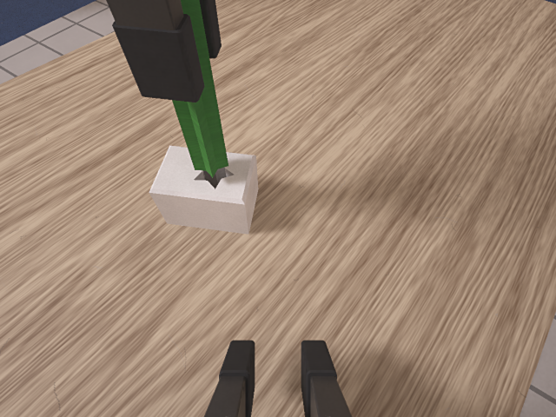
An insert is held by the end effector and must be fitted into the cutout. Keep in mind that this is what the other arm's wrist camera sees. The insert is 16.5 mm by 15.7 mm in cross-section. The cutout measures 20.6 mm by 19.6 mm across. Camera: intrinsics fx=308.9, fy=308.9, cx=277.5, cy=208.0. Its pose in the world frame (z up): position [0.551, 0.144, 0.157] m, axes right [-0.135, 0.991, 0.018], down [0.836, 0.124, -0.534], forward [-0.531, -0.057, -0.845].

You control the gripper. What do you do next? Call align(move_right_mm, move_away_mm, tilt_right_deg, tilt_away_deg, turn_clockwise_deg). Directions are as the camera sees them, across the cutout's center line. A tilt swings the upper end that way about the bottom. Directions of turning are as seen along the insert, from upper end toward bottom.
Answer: align(0.1, 0.0, 0, 0, 0)
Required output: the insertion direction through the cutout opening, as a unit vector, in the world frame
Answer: [0.00, 0.00, -1.00]
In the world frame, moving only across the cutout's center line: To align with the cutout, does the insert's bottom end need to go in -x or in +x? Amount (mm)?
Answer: 0.0 mm
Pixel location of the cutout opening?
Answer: [213, 172]
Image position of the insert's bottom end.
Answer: [211, 163]
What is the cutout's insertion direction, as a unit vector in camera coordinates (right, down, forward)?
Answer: [-0.02, 0.53, 0.85]
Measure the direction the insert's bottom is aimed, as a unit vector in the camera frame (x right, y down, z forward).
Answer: [-0.02, 0.53, 0.85]
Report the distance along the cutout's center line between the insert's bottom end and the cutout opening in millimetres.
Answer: 6.4 mm
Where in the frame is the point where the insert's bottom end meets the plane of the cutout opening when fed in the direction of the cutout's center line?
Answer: [213, 172]
